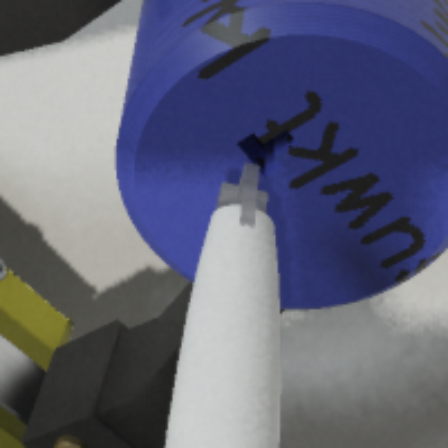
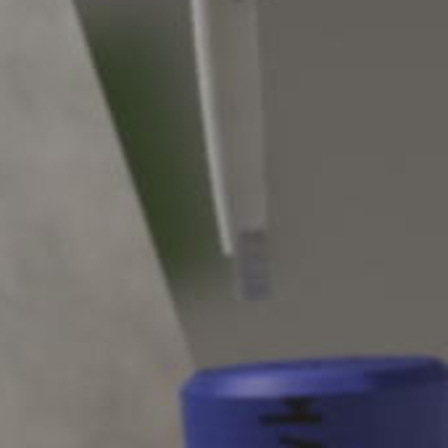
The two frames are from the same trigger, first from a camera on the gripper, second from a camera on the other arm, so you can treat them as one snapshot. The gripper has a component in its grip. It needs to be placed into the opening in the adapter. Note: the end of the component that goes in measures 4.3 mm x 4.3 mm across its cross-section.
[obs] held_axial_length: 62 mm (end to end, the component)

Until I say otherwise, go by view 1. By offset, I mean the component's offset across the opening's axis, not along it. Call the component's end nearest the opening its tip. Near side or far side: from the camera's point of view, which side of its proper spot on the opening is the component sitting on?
Near side
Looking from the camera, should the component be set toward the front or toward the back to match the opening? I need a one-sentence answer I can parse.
It should be set toward the back.
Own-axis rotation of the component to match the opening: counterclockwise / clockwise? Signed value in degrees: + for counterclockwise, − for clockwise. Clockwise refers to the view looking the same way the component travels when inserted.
-40.2
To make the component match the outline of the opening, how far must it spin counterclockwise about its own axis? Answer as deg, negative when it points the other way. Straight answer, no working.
-40.2
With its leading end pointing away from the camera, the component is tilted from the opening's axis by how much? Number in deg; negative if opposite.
-0.4
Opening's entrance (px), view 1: (271,148)
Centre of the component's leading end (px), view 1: (246,181)
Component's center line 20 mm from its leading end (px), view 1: (232,334)
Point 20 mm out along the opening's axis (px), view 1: (267,283)
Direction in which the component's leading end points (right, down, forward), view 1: [0.08, -0.72, 0.69]
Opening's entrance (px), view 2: (278,367)
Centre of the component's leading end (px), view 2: (248,300)
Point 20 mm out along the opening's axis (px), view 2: (268,213)
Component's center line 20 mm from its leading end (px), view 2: (235,140)
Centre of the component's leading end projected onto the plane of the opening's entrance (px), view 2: (253,368)
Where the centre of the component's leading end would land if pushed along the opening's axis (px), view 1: (249,125)
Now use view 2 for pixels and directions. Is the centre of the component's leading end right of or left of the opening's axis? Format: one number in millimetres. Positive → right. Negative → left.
-3.4
